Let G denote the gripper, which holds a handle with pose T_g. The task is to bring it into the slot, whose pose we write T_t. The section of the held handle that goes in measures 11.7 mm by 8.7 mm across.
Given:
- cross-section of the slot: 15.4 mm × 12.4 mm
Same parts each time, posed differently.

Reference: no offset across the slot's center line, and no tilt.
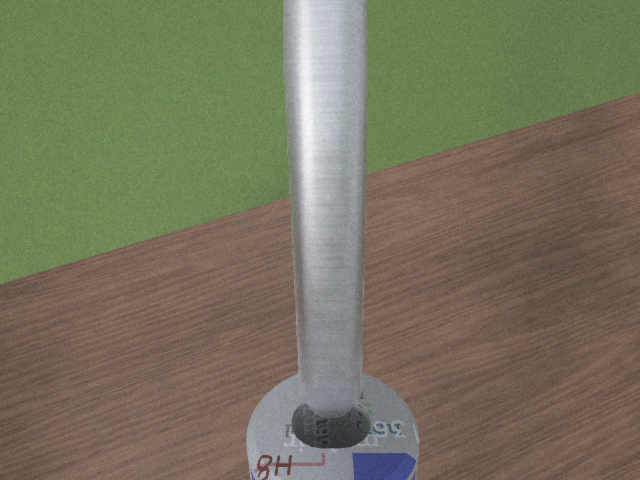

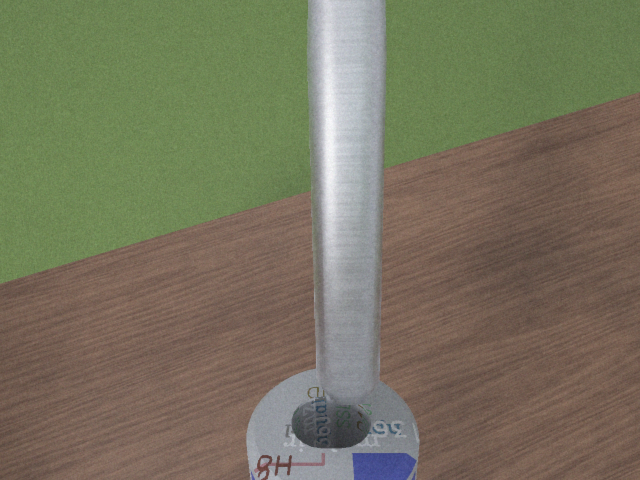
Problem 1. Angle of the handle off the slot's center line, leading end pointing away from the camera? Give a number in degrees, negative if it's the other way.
-4
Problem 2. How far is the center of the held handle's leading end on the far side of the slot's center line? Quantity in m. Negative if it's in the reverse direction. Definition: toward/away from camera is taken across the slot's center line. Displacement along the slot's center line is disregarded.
0.0002
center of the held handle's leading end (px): (348, 395)
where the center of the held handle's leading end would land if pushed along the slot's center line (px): (347, 419)
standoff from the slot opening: 0.0058 m

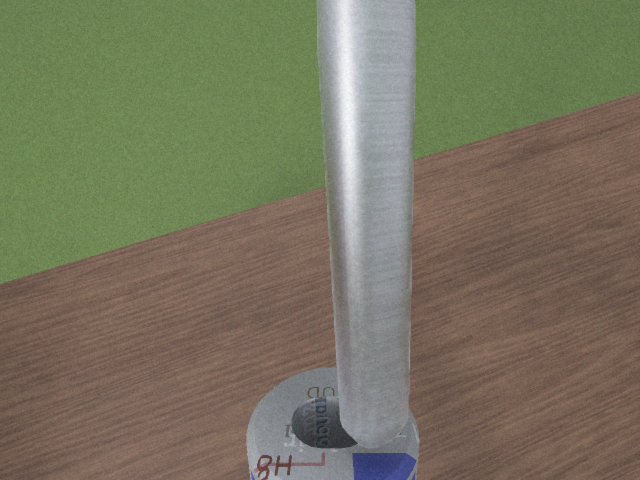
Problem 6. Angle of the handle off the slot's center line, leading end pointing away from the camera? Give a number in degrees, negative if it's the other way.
1
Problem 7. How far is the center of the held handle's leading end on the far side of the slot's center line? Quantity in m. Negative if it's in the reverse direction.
-0.0059
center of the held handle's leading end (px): (374, 432)
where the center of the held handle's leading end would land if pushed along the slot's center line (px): (373, 449)
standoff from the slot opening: 0.0038 m

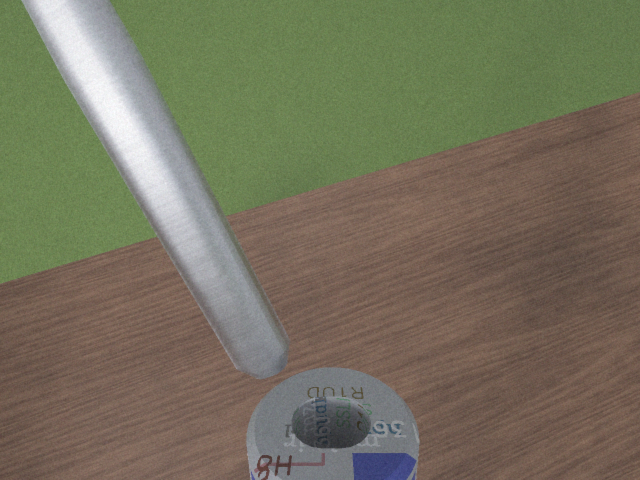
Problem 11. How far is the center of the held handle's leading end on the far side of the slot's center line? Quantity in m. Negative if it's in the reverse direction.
0.0056
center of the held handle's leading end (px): (271, 367)
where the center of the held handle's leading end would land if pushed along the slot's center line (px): (274, 403)
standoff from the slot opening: 0.0087 m

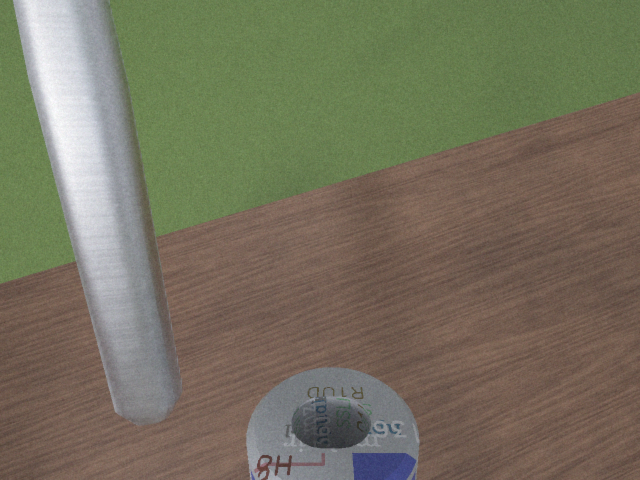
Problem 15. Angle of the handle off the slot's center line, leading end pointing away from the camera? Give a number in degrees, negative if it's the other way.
0
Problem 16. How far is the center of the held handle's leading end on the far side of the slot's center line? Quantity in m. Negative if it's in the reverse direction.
0.0107
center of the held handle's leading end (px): (153, 413)
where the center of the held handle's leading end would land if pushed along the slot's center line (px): (155, 422)
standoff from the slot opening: 0.0022 m

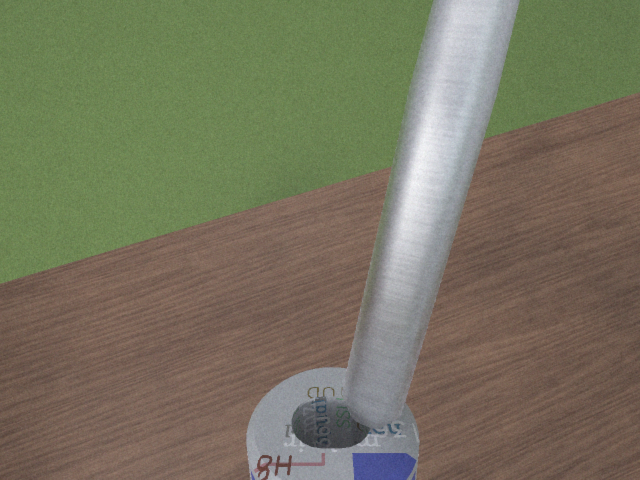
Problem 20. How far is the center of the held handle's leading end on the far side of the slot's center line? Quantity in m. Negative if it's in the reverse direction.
0.0007
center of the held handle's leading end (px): (367, 415)
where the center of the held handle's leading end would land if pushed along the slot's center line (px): (367, 418)
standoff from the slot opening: 0.0008 m

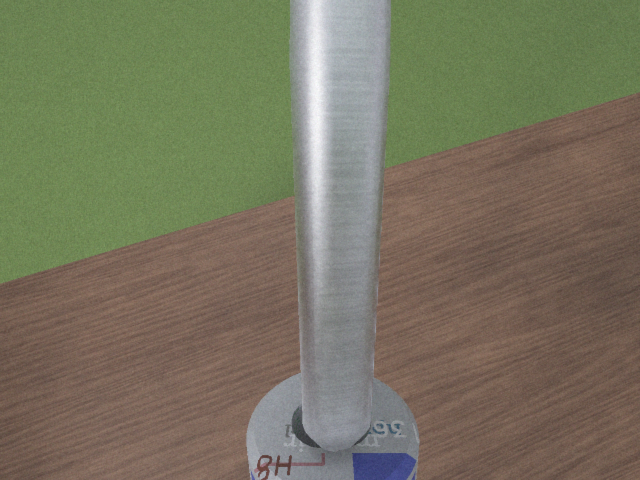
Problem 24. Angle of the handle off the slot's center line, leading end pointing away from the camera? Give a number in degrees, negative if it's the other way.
2
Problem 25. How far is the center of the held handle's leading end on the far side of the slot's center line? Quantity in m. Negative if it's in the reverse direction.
-0.0057
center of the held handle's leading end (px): (336, 436)
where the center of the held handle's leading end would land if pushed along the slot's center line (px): (336, 446)
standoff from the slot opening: 0.0022 m

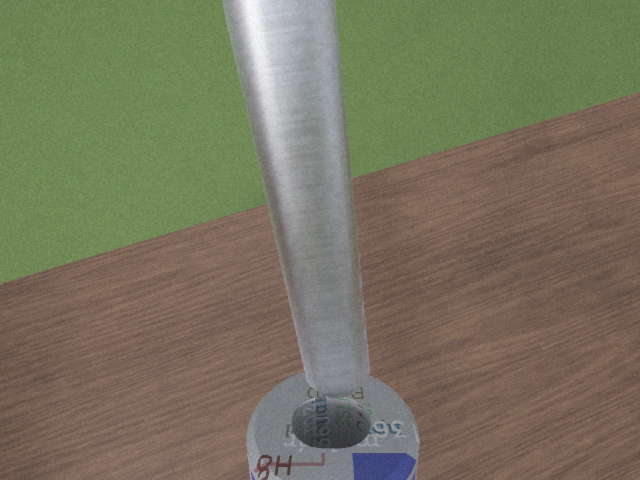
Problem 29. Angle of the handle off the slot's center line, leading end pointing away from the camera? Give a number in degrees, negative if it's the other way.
10
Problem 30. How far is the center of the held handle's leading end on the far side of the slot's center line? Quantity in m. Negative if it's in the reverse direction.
-0.0001
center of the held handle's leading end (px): (340, 385)
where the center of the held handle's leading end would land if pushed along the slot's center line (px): (340, 420)
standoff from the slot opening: 0.0083 m
